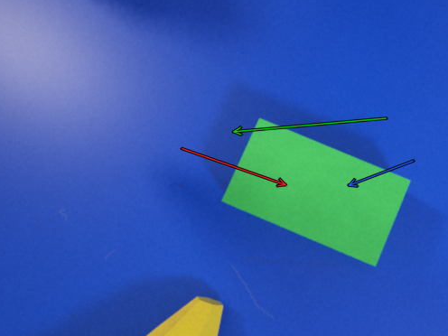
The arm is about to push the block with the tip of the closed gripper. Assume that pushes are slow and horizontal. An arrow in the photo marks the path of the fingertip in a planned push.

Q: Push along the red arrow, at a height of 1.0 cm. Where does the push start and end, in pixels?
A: From (181, 148) to (285, 184)

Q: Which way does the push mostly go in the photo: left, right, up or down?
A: right

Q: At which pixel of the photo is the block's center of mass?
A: (317, 194)

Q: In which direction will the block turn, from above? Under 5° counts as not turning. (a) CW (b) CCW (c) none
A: c
